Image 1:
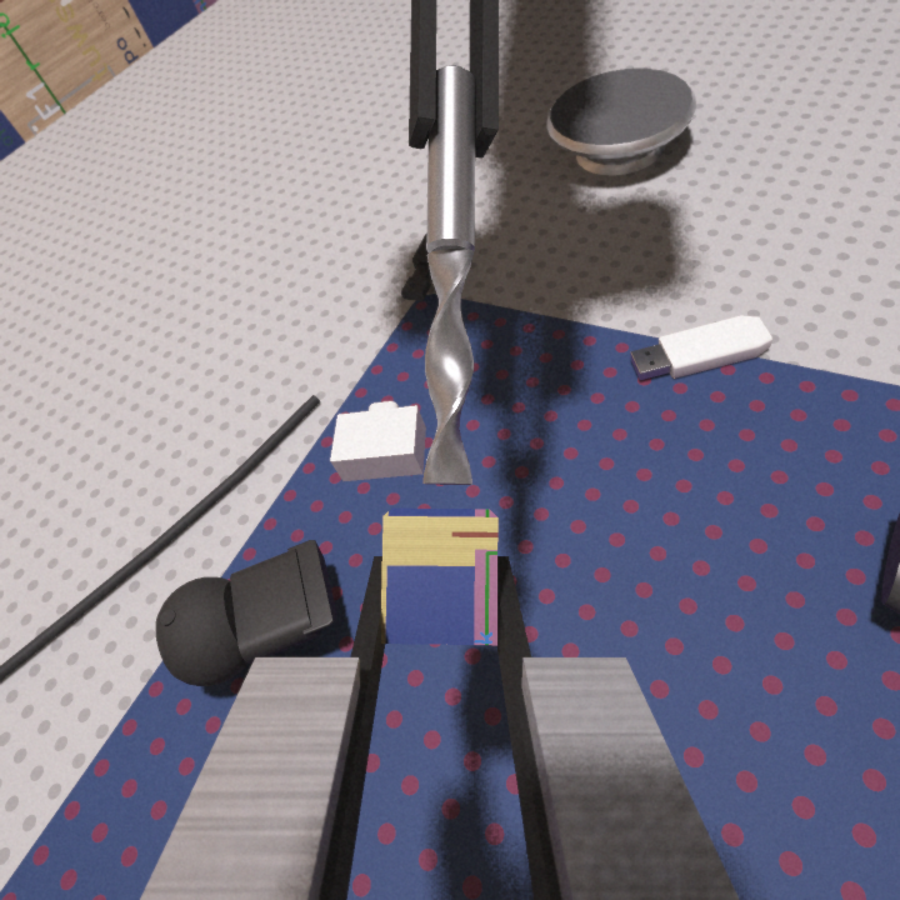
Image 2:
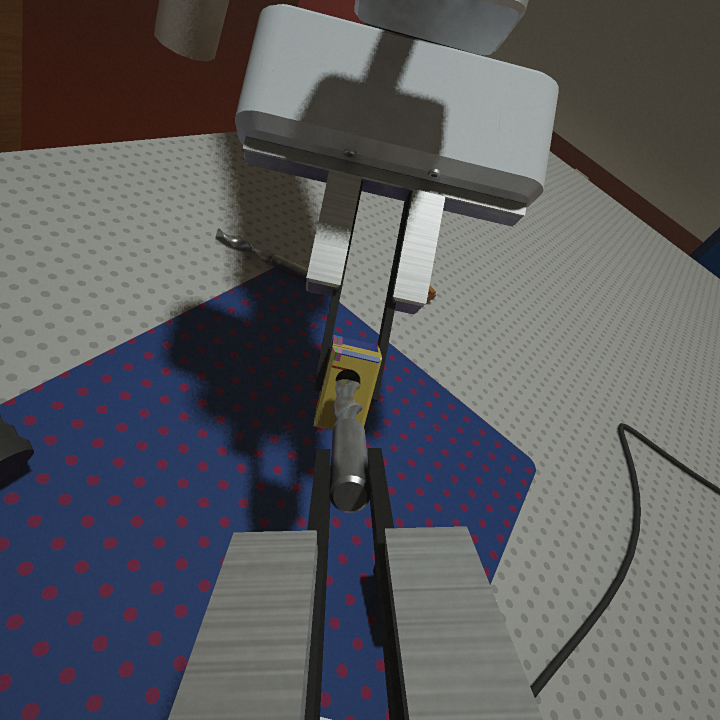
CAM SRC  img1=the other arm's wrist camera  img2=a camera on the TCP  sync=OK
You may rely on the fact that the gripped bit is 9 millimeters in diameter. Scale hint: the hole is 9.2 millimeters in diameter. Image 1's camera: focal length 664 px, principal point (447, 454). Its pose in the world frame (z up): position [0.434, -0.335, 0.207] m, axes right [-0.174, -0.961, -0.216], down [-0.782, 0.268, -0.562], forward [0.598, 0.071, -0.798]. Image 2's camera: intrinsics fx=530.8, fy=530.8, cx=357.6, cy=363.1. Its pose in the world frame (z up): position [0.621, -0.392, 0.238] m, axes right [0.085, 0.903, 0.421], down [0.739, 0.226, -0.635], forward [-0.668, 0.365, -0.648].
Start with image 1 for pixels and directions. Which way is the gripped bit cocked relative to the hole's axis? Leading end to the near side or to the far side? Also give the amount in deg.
0 degrees
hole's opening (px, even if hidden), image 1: (447, 510)
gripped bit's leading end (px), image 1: (447, 484)
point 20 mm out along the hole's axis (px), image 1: (448, 399)
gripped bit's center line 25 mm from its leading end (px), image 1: (449, 347)
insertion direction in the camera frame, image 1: [-0.01, 0.99, -0.11]
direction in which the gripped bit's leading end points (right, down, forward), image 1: [-0.01, 0.99, -0.11]
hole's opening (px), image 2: (348, 381)
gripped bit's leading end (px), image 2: (347, 385)
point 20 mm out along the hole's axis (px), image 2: (348, 399)
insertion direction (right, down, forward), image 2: [-0.02, -0.27, 0.96]
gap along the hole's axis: 4.7 mm
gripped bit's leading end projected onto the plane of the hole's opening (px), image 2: (347, 381)
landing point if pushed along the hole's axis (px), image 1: (447, 510)
